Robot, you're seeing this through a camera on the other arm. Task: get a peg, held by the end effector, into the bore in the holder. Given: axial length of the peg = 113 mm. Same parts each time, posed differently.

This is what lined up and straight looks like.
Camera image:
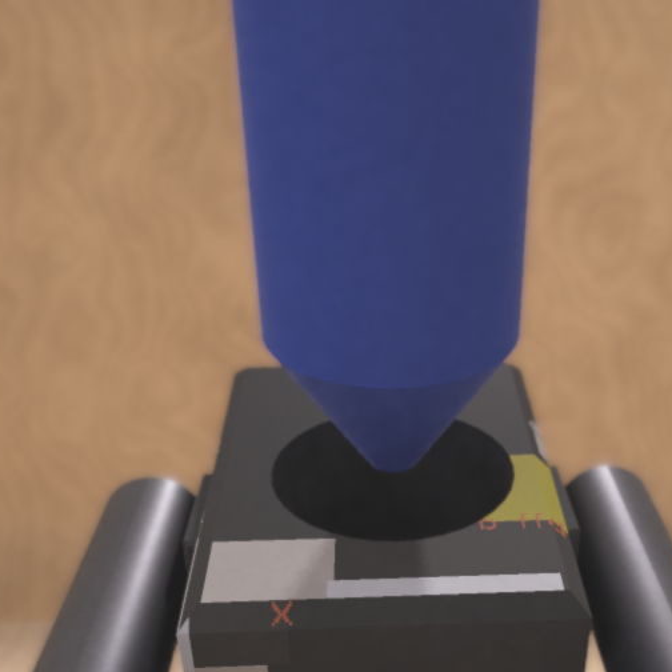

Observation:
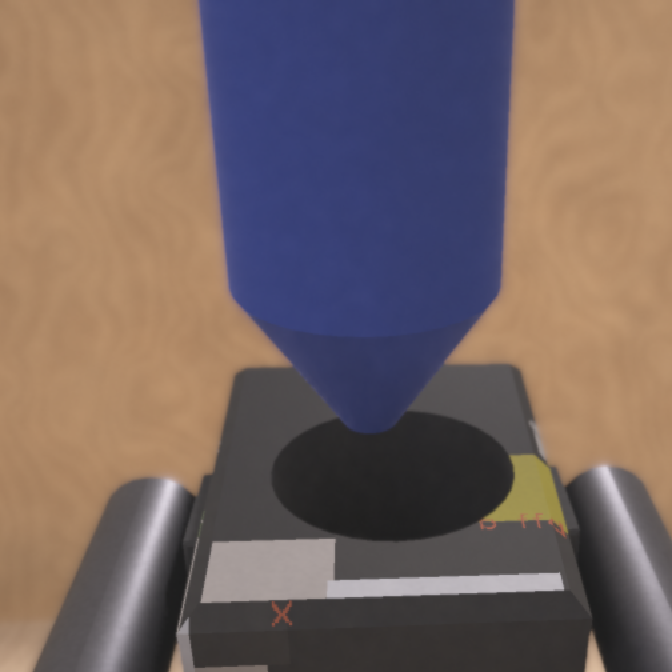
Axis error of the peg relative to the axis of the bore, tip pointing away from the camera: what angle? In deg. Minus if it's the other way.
0
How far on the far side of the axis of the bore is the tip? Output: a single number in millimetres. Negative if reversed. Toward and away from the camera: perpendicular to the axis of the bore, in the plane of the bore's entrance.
-2.4
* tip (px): (370, 420)
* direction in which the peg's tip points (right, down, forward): [-0.03, 0.84, 0.55]

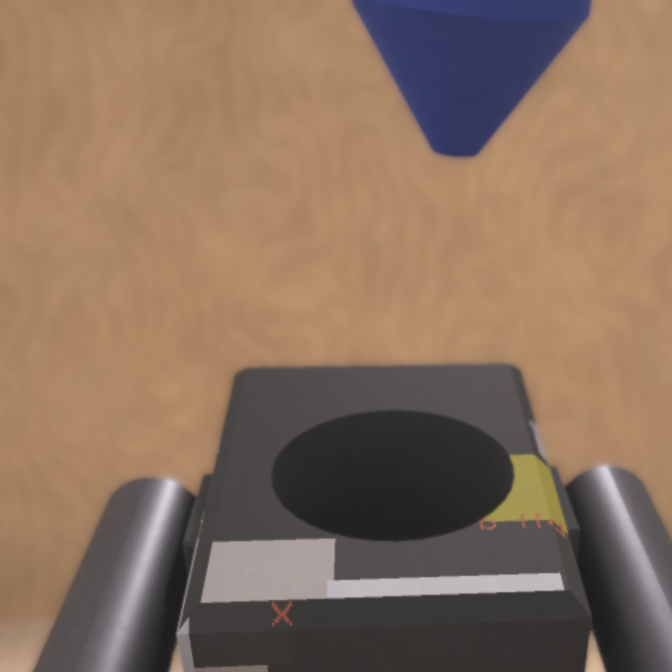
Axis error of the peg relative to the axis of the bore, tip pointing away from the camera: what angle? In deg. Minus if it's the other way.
-3
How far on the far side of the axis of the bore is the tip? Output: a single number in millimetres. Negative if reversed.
22.8
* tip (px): (454, 152)
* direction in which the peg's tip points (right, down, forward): [-0.10, 0.86, 0.50]
